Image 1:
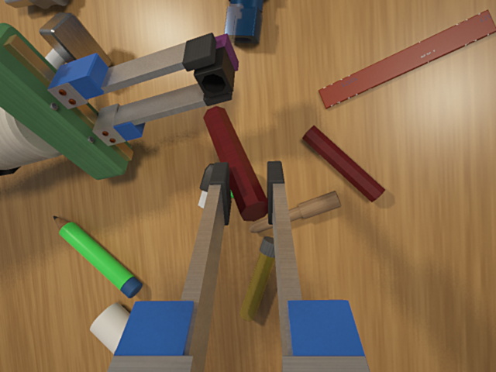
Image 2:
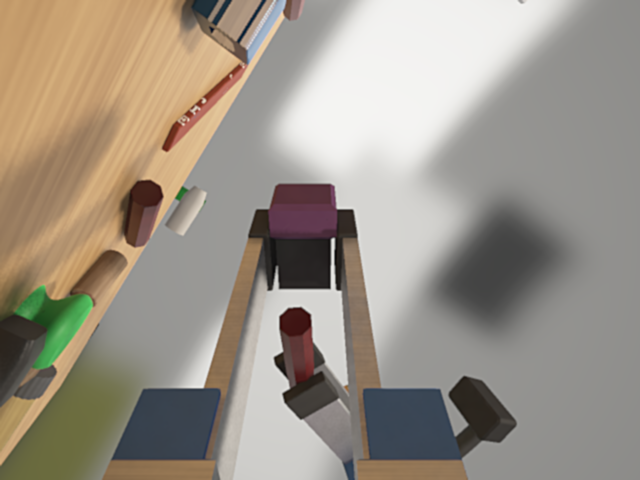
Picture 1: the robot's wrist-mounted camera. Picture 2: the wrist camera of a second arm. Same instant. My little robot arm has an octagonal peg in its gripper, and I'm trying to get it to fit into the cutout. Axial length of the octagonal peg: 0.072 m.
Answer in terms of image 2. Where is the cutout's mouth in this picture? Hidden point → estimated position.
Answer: (305, 275)

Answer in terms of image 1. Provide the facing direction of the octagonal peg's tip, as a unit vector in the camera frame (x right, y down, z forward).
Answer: [-0.31, -0.73, 0.61]

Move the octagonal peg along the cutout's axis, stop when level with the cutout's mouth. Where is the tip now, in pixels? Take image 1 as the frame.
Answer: (218, 89)

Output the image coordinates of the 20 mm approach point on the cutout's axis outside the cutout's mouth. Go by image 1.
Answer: (210, 106)

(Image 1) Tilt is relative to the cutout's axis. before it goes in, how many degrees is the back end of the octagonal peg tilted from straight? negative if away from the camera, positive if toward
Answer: +11°

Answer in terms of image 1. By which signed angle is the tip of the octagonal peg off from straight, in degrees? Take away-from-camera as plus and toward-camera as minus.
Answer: +11°

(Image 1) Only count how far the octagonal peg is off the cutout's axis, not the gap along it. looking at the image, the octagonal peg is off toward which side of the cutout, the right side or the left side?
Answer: the right side

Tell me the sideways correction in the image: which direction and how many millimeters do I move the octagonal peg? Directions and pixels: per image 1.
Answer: Left, 3.5 mm

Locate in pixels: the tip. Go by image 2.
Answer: (295, 321)

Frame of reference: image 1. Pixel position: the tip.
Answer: (215, 116)

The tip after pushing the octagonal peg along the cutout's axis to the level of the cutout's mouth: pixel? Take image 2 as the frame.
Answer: (293, 273)

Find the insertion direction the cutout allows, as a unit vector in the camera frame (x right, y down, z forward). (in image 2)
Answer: [0.00, -0.88, -0.48]

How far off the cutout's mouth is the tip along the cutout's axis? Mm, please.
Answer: 23.4 mm

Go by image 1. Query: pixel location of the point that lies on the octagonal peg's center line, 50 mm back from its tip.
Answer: (241, 177)

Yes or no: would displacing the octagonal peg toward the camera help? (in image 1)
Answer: Yes

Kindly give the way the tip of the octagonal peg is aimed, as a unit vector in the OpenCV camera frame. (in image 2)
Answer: [0.00, -0.64, -0.77]

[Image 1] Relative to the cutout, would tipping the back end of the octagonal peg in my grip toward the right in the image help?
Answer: No

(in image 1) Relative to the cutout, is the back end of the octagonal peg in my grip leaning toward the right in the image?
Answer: Yes

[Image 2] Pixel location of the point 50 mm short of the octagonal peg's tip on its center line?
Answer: (300, 368)

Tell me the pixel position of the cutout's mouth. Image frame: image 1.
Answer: (213, 84)
